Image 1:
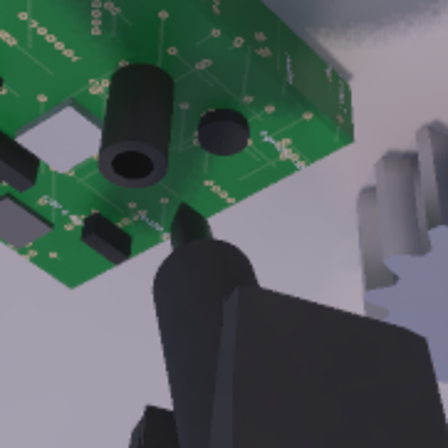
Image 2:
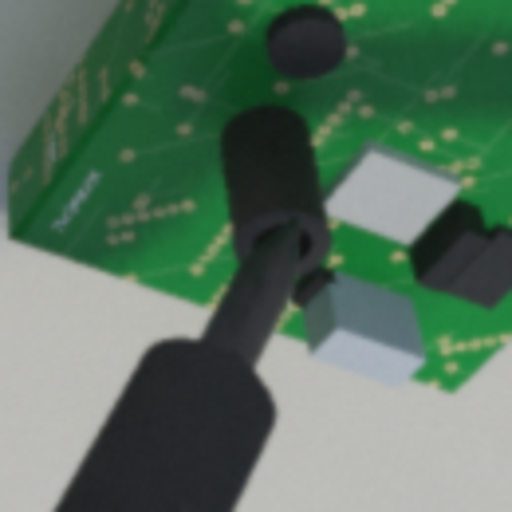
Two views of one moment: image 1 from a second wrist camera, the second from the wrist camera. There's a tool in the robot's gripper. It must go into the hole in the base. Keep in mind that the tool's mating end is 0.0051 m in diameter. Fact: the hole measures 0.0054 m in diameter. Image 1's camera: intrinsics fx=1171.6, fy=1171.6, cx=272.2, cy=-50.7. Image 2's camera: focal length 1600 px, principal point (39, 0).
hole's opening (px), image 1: (132, 165)
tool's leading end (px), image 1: (182, 203)
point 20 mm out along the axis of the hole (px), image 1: (116, 298)
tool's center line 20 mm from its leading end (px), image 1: (203, 283)
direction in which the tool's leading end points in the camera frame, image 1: [-0.19, -0.23, 0.95]
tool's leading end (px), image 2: (297, 218)
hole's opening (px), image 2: (282, 245)
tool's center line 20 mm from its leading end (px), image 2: (210, 385)
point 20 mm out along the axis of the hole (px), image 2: (312, 427)
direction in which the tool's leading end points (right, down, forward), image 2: [0.45, -0.55, 0.70]
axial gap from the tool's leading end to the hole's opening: 3.6 mm
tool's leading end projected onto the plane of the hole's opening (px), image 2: (292, 189)
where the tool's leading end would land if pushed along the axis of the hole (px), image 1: (184, 181)
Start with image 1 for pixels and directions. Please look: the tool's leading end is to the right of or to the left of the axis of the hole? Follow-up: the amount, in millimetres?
6.8 mm right
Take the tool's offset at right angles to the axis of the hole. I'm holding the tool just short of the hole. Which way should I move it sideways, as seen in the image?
Left.
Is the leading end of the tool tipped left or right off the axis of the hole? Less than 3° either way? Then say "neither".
left
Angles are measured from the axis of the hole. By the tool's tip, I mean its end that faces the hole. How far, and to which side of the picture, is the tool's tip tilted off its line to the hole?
7.9° to the left
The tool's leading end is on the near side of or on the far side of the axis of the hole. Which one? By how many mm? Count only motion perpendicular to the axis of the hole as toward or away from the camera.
2.3 mm to the far side
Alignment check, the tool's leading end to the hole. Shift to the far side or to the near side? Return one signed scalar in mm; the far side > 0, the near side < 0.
-2.3
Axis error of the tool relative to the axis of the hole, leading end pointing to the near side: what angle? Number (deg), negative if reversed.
-25.7
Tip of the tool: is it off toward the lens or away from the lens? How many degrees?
Away from the lens, 25.7°
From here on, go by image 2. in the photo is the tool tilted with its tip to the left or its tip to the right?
right
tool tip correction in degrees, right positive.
-26.1
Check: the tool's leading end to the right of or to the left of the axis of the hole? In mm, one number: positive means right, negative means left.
+1.7
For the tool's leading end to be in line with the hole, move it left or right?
left
